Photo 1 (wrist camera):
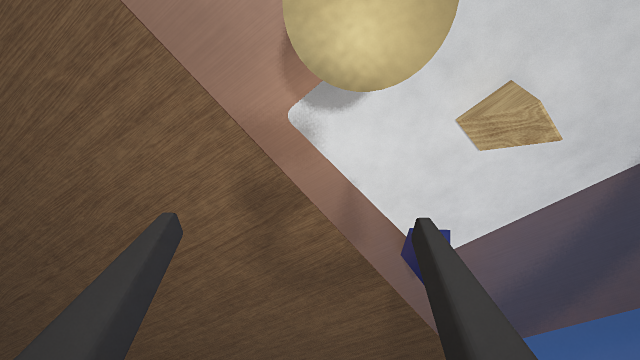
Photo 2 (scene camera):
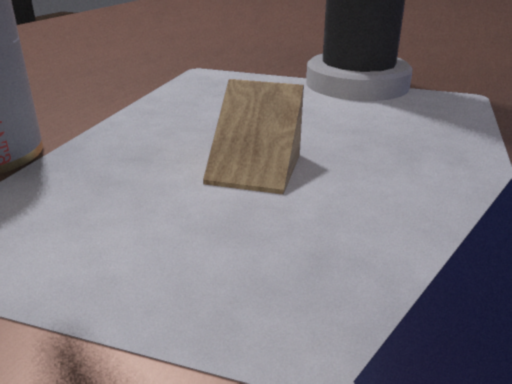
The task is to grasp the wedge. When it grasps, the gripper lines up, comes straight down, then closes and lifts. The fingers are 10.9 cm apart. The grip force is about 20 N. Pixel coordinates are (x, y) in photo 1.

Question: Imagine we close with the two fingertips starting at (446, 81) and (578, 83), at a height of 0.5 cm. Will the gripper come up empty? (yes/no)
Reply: yes
